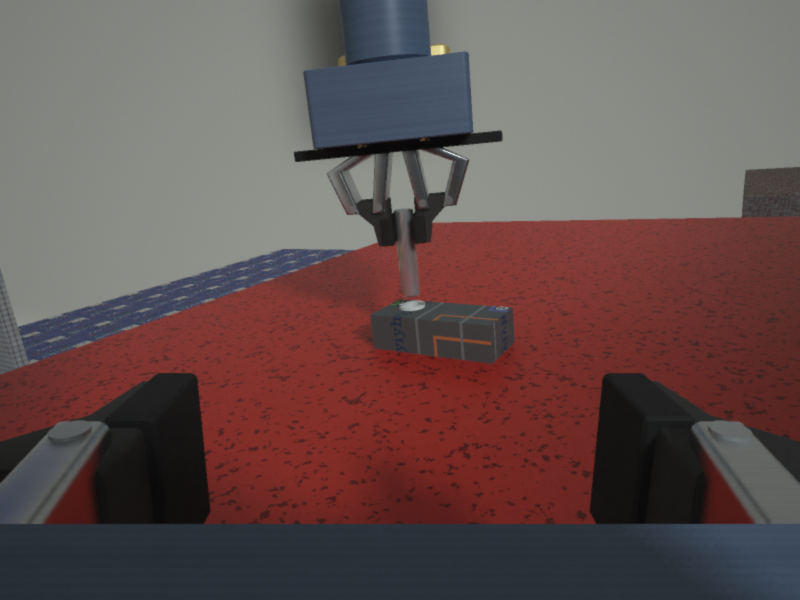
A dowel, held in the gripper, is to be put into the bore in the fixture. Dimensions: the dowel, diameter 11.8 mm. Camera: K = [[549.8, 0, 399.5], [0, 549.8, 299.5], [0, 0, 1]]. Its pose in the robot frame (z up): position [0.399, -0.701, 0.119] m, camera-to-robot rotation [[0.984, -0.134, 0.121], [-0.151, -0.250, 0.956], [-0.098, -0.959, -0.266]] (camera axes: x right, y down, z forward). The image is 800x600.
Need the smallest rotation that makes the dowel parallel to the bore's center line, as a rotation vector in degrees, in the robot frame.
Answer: [0, 0, 0]

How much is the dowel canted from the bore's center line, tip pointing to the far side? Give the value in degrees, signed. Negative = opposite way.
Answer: 0

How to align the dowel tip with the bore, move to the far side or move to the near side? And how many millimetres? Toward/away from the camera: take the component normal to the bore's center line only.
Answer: Hard to tell from this view: probably between 4.0 mm to the near side and 6.0 mm to the far side. I'd look again from closer, or from another side.

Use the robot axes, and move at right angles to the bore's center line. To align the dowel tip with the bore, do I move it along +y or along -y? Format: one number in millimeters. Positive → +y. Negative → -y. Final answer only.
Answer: 0.0

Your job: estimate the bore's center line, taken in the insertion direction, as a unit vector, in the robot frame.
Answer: [0.00, 0.00, -1.00]

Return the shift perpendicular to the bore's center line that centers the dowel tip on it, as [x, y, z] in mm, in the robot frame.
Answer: [-0.1, 0.0, 0.0]
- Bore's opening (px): (411, 304)
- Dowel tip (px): (411, 294)
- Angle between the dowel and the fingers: 0°

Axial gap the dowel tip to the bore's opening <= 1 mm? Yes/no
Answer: No
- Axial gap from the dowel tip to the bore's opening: 6.1 mm
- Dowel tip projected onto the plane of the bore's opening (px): (412, 304)
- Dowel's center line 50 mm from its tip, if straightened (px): (403, 214)
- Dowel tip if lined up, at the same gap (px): (411, 294)
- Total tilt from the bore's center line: 0°
